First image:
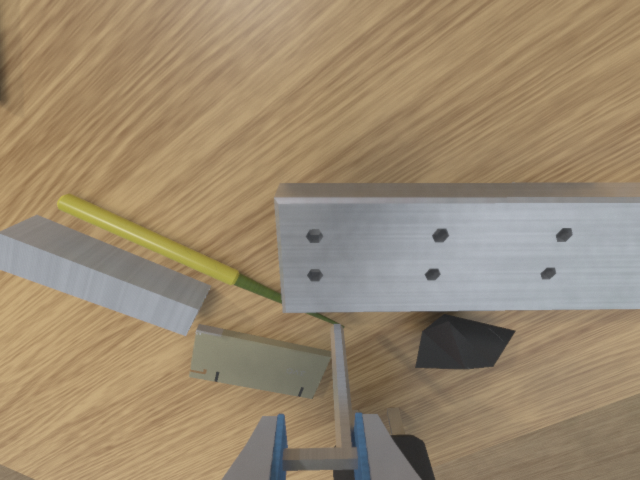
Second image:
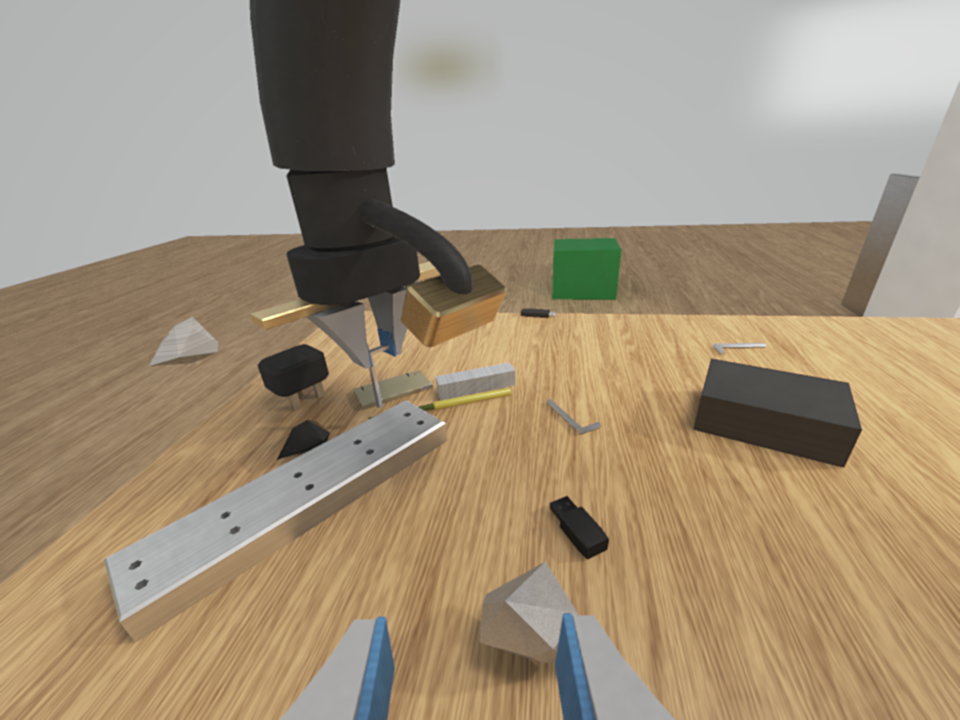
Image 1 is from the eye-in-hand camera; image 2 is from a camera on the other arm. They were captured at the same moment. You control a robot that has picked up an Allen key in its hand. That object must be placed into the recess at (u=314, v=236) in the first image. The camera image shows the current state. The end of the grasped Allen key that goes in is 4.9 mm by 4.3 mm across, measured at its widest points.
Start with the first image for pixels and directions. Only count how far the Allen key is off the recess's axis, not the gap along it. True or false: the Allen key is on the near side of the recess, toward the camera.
False

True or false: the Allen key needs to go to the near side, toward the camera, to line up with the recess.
True
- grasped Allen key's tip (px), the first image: (336, 327)
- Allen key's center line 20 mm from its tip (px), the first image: (340, 374)
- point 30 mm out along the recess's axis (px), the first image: (313, 294)
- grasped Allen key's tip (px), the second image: (379, 406)
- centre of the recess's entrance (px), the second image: (420, 422)
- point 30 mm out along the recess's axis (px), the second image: (414, 385)
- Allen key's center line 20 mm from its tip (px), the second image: (375, 383)
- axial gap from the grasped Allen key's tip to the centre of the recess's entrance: 1.3 mm
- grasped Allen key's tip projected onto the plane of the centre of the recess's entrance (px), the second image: (380, 407)
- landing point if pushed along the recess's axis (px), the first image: (336, 325)
